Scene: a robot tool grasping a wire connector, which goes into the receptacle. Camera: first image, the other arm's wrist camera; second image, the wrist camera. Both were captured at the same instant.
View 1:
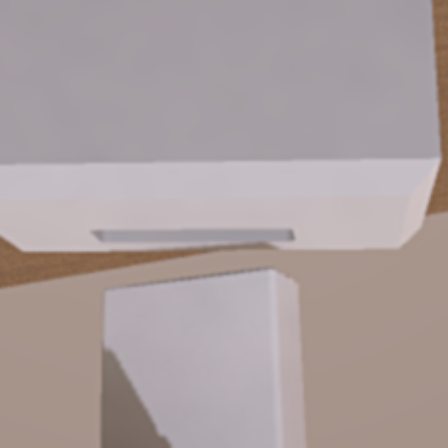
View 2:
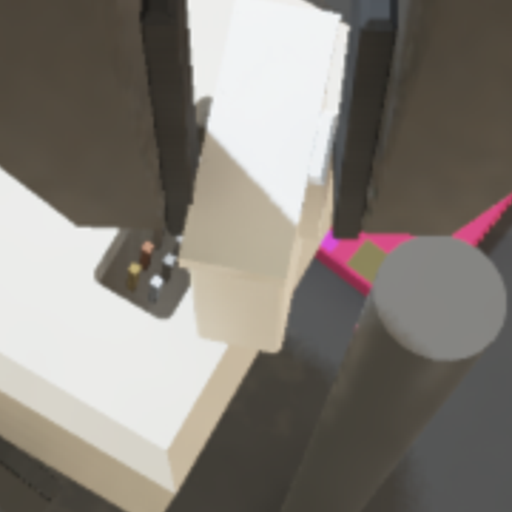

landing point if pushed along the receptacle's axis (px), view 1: (200, 247)
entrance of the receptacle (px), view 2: (185, 206)
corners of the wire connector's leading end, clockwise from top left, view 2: (239, 129), (321, 145), (279, 355), (194, 338)
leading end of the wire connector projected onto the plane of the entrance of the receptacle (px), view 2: (255, 248)

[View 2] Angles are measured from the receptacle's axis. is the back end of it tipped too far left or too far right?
left

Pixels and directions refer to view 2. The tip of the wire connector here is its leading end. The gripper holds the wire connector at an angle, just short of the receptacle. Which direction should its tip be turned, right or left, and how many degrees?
Left, 5 degrees
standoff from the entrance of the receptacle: 3 mm
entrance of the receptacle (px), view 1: (193, 235)
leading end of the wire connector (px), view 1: (199, 285)
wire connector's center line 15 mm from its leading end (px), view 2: (260, 178)

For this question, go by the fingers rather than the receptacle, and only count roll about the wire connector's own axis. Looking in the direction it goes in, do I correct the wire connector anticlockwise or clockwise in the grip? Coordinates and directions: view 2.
anticlockwise

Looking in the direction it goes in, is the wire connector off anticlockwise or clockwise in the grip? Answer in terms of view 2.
clockwise
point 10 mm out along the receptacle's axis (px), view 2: (192, 177)
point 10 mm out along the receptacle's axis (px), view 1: (192, 355)

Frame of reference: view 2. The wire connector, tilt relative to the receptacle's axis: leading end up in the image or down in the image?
down

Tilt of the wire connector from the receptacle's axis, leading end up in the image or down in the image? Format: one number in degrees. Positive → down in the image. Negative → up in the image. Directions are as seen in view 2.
5

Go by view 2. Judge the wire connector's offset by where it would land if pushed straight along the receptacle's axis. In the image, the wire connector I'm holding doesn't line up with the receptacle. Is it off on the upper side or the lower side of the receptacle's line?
lower

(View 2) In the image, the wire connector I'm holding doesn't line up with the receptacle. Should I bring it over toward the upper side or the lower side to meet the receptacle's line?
upper

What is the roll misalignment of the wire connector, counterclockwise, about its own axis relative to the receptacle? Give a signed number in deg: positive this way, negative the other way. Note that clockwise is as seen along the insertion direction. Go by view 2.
18
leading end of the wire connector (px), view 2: (259, 240)
